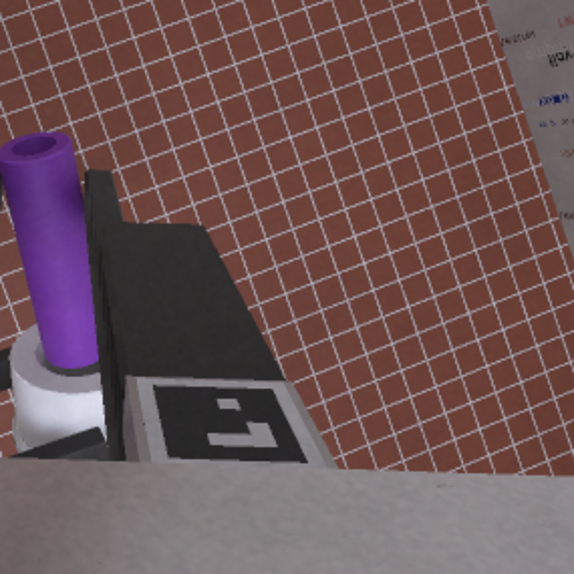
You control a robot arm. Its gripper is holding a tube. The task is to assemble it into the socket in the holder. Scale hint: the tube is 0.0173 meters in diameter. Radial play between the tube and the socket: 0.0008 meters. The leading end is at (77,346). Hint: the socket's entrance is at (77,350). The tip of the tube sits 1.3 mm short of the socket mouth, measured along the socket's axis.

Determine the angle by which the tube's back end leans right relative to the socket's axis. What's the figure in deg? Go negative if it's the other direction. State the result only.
-7
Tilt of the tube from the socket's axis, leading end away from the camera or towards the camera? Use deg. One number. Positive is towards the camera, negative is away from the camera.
0
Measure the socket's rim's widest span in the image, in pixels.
74 px
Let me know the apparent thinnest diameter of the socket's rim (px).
44 px
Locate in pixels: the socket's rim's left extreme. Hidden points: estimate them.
(40,352)
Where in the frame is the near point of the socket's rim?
(79,373)
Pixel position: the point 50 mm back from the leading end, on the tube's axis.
(38,169)
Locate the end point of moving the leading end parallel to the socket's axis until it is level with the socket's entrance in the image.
(77,351)
